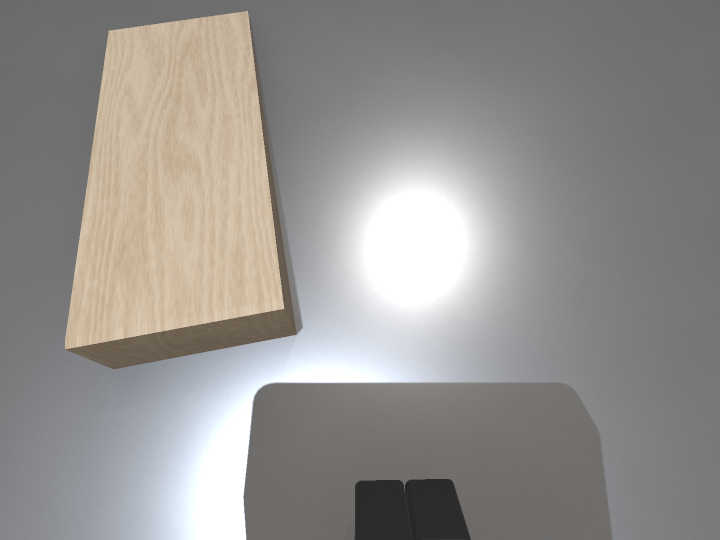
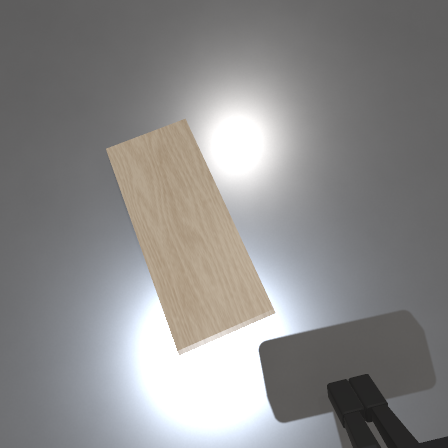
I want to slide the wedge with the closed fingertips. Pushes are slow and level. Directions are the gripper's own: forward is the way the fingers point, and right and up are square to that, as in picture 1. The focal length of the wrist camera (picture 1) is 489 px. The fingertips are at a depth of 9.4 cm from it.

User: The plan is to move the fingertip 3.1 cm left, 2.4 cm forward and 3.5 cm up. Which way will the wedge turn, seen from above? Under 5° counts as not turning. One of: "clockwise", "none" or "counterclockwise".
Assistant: none
